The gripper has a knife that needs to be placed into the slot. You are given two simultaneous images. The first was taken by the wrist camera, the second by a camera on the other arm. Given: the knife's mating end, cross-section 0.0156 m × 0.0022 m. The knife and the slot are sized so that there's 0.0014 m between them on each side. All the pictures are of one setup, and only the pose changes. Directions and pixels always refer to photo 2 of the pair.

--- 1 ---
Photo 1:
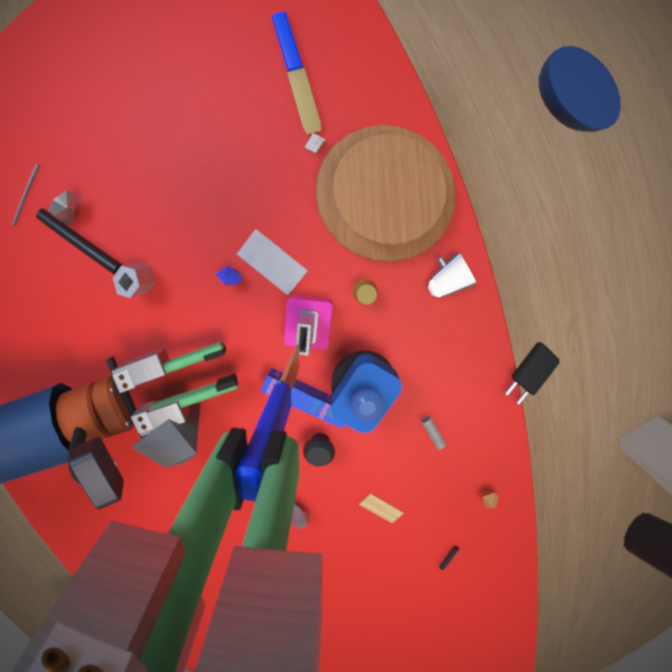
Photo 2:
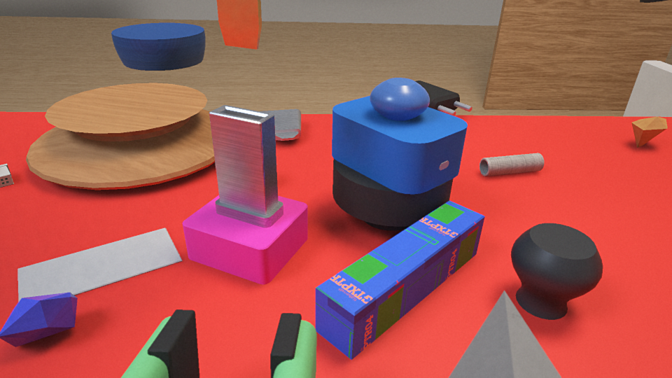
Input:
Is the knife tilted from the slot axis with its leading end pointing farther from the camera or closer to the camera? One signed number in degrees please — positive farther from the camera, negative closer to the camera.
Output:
1

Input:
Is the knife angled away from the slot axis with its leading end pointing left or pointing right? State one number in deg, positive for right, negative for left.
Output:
-1

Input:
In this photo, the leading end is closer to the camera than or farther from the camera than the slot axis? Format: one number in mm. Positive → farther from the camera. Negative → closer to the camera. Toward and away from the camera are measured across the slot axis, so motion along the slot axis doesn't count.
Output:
-1.4

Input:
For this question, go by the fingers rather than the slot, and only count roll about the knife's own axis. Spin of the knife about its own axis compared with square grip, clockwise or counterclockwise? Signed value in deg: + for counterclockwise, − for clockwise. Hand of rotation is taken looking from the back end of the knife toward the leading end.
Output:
1

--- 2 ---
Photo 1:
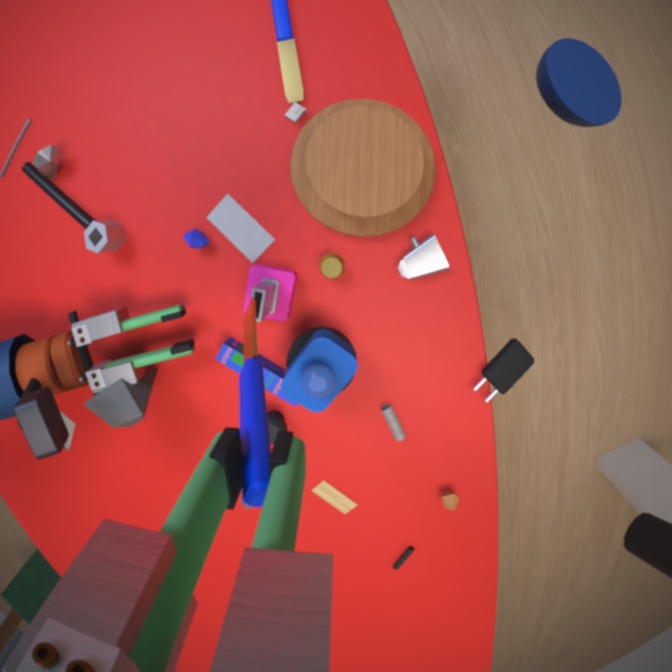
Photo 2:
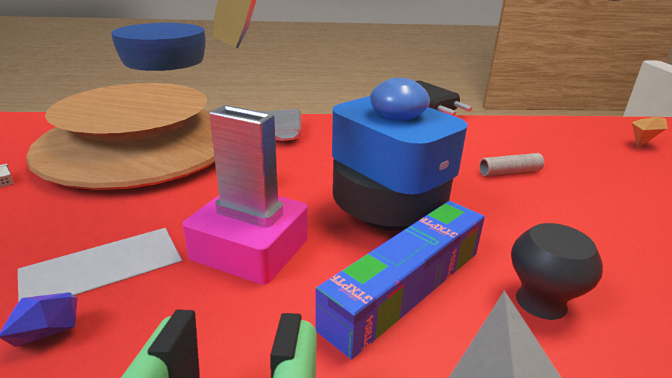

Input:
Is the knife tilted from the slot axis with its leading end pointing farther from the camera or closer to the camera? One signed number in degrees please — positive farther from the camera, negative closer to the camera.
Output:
-5

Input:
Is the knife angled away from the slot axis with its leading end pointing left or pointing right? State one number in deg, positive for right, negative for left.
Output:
-21

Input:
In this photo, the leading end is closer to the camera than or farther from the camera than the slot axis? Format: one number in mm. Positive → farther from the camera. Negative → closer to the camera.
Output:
3.4

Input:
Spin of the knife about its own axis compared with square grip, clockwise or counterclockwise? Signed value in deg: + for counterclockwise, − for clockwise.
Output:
-25

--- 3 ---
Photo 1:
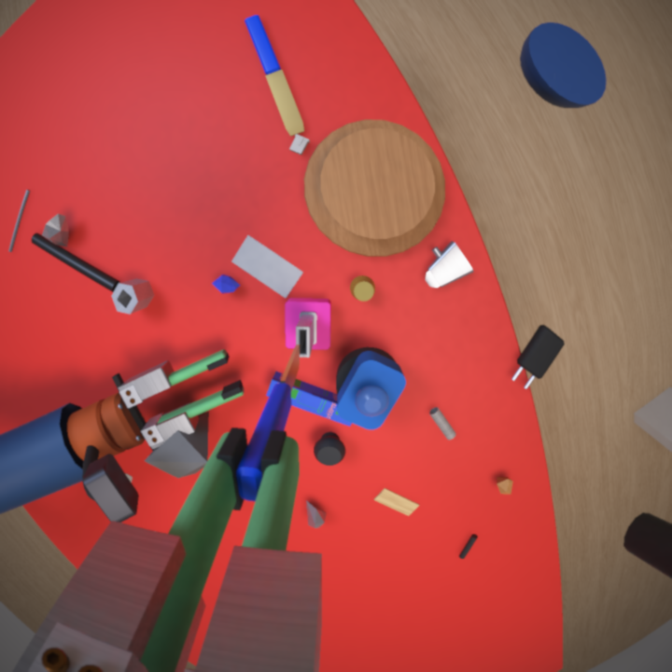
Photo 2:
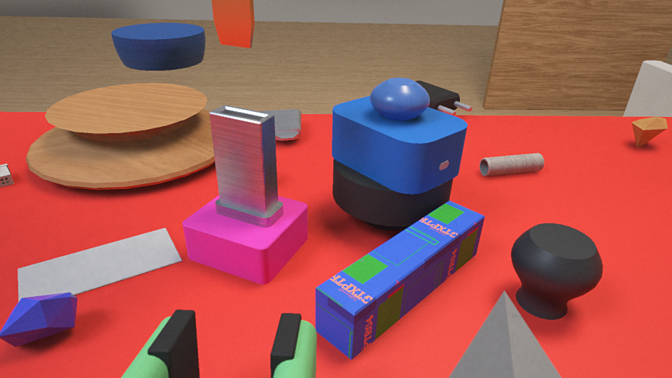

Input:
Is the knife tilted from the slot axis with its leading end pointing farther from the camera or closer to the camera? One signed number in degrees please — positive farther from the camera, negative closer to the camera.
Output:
0

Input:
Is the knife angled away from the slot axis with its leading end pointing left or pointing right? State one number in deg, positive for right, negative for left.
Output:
0

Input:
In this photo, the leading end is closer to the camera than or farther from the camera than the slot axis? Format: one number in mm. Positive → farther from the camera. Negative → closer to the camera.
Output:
0.0

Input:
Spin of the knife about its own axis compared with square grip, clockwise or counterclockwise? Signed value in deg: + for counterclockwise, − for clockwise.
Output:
0

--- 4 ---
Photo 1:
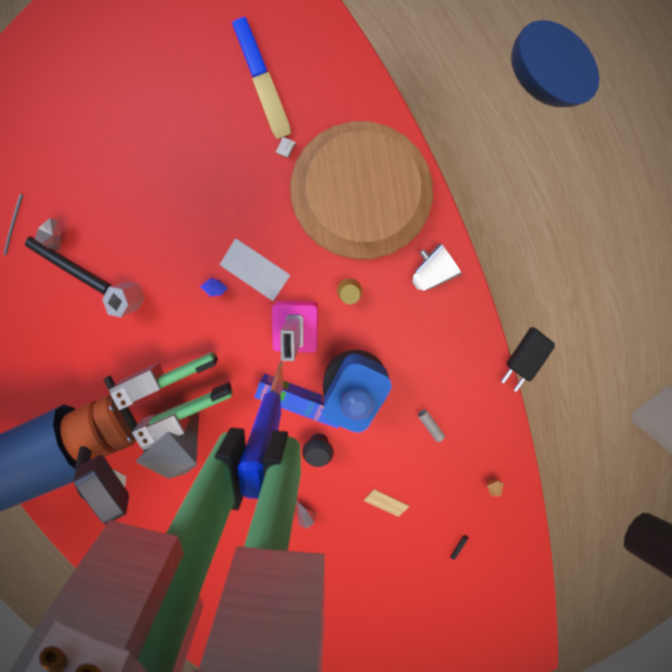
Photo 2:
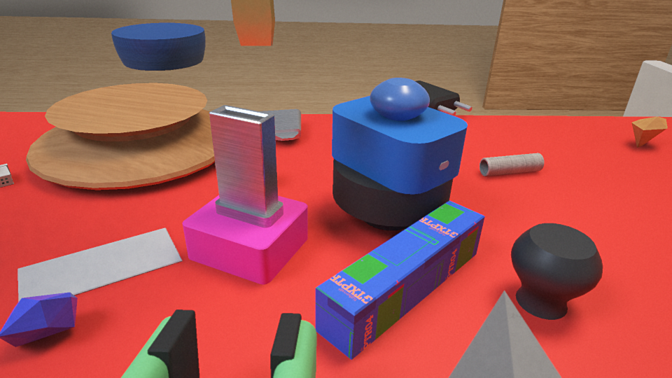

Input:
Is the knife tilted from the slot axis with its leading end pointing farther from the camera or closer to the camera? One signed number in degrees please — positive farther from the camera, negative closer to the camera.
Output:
-8

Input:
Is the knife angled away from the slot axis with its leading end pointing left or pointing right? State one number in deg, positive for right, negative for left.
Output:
2

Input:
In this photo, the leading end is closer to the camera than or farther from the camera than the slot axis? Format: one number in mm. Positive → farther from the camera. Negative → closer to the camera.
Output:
-4.7

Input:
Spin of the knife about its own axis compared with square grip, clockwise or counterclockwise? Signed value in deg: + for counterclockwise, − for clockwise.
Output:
0

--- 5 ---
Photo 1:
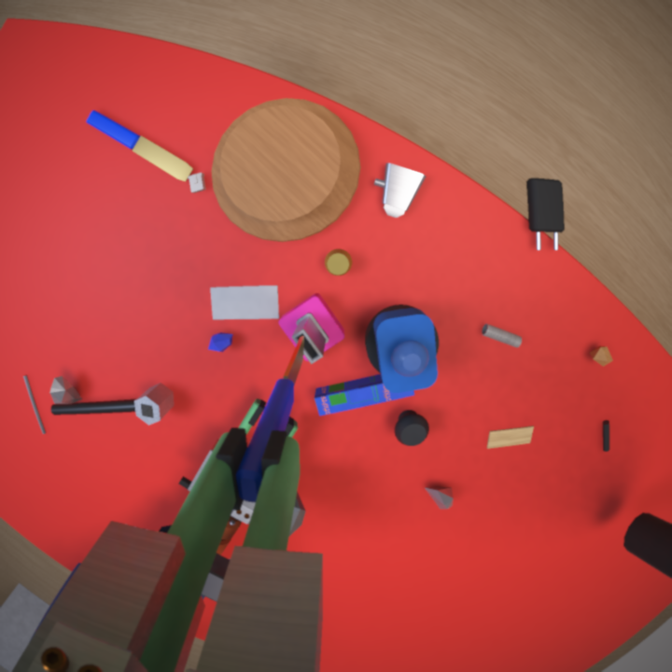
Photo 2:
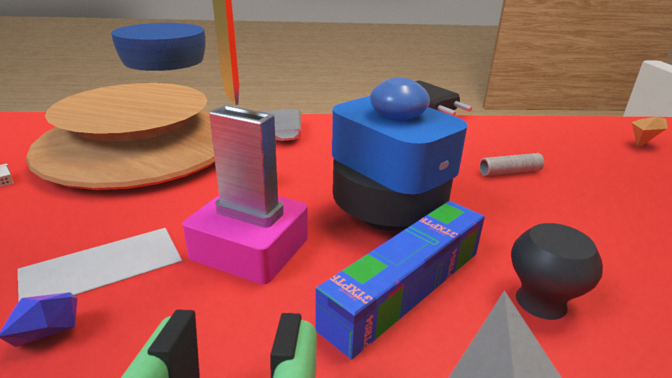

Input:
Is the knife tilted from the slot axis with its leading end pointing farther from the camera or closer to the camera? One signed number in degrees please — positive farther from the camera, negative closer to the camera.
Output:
3

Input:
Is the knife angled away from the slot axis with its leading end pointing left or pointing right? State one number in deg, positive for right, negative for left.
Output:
0

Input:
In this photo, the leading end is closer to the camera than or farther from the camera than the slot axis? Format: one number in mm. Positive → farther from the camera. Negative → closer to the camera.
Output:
2.0

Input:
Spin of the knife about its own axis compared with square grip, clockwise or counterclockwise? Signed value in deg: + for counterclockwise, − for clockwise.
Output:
-1

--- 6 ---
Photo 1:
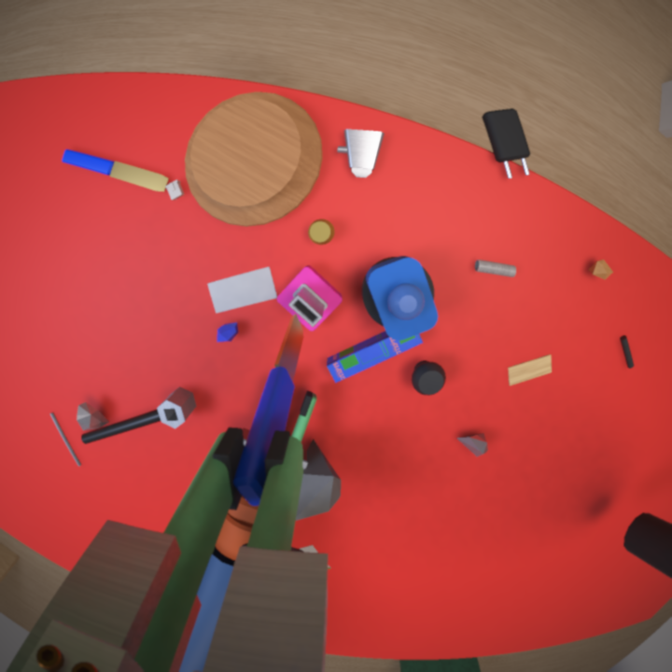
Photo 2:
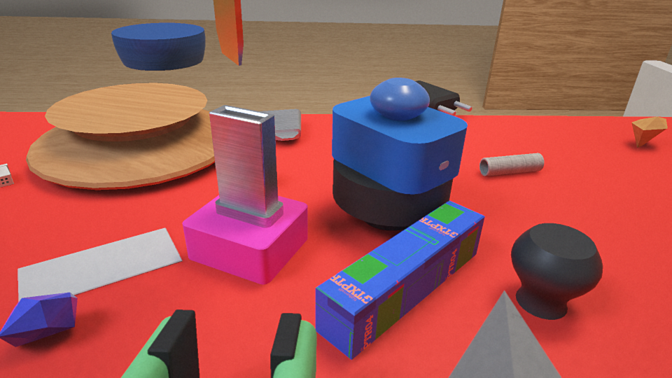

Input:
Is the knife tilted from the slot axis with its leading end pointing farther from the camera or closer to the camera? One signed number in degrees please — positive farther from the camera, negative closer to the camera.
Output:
10

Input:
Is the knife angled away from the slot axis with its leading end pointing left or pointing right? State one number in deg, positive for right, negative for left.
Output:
0

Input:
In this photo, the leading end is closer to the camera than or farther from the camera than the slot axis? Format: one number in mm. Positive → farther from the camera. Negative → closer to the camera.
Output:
-2.9

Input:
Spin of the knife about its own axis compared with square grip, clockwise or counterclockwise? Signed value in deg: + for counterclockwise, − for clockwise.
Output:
20
